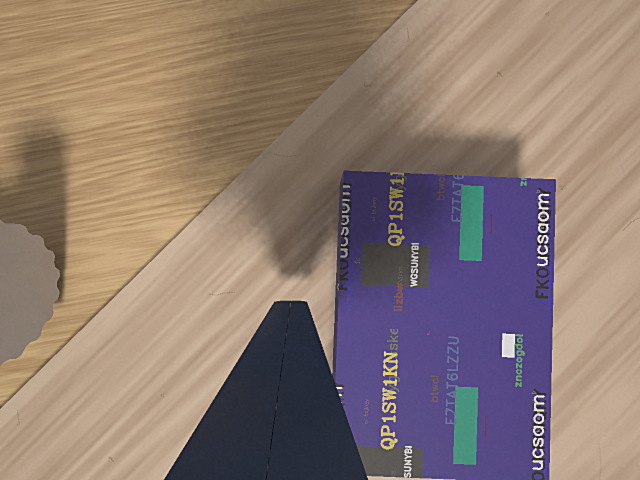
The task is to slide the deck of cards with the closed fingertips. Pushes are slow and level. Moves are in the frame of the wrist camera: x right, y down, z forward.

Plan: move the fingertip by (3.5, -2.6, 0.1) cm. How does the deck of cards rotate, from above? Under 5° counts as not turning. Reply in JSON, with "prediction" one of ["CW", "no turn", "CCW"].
{"prediction": "CW"}

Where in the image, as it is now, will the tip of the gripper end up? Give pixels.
(389, 232)
